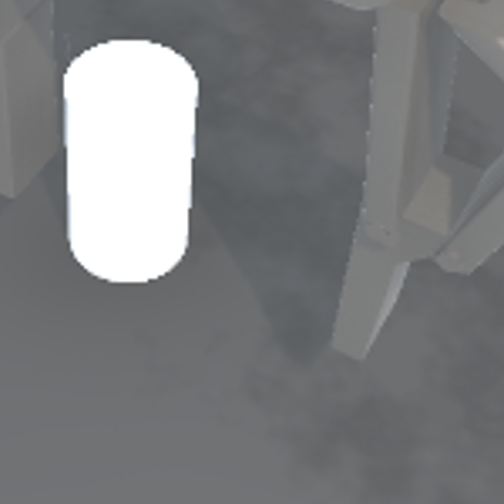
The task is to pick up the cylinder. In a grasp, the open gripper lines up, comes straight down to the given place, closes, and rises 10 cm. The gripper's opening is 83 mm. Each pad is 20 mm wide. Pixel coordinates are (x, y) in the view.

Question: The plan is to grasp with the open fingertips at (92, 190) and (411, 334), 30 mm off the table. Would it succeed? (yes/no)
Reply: no
